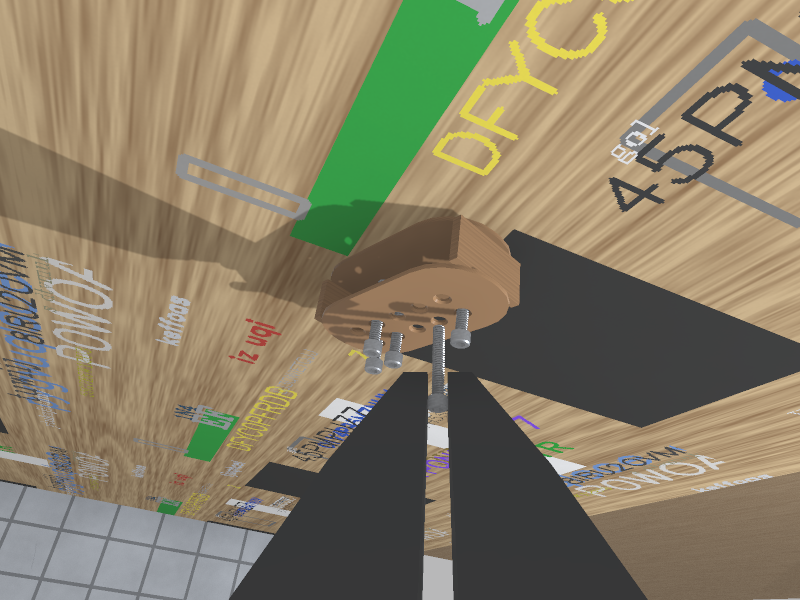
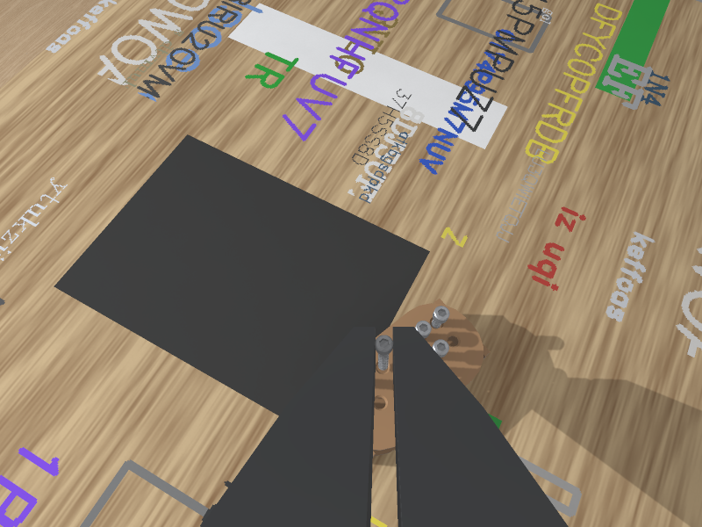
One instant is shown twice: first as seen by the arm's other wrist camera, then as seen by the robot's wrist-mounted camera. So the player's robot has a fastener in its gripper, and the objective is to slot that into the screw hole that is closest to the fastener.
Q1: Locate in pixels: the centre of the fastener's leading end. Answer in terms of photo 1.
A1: (438, 327)
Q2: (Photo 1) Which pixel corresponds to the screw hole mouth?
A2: (439, 321)
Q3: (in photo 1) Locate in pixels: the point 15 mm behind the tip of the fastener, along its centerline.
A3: (438, 369)
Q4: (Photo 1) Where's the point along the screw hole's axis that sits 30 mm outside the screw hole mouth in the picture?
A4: (430, 406)
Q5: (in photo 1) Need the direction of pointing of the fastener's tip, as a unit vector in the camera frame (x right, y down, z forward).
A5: [0.04, -0.86, 0.51]
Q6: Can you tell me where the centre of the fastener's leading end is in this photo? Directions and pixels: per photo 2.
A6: (383, 365)
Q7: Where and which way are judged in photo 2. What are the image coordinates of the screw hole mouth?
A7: (382, 367)
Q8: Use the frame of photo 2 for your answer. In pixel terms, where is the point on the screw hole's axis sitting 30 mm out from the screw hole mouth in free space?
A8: (390, 343)
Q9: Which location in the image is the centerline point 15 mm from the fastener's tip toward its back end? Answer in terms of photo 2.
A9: (383, 354)
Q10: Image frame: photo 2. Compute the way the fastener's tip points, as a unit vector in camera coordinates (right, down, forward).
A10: [0.04, 0.43, 0.90]
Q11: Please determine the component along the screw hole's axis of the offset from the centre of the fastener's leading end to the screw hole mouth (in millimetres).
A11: 2
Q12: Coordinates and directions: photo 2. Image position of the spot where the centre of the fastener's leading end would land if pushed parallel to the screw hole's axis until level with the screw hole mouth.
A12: (382, 367)
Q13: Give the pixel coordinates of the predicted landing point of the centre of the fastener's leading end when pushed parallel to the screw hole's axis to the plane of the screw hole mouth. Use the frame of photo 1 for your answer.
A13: (439, 321)
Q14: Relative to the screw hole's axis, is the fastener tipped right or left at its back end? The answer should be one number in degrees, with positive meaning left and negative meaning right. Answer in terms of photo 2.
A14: 4
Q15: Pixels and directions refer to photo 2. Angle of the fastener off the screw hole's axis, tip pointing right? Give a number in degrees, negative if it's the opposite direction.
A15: 4
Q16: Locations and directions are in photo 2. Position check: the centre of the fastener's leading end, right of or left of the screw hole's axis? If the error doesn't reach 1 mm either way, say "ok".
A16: ok
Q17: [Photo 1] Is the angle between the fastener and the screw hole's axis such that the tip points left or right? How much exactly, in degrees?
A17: 4° left
